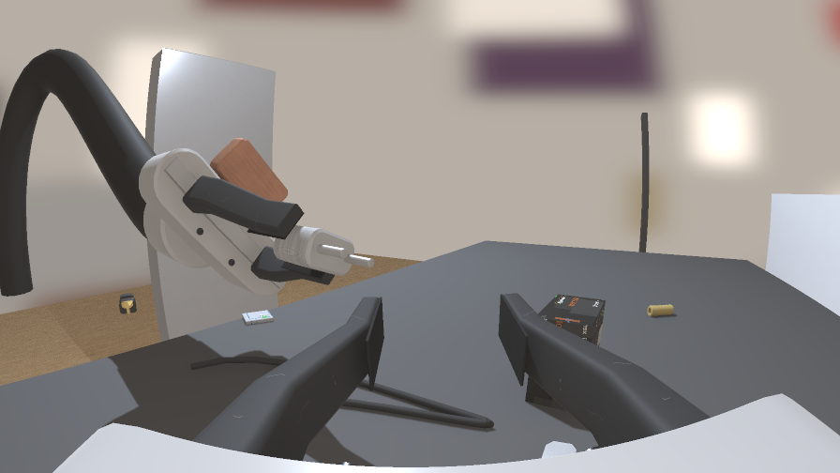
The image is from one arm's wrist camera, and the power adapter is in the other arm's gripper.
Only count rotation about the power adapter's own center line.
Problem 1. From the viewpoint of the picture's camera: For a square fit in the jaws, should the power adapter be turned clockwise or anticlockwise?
clockwise
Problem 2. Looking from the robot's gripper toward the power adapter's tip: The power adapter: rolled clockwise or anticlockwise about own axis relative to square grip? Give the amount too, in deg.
24 degrees clockwise
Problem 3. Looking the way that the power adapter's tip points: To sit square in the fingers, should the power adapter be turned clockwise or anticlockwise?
anticlockwise
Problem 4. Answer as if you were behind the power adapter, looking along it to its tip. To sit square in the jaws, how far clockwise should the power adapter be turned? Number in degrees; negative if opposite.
-24
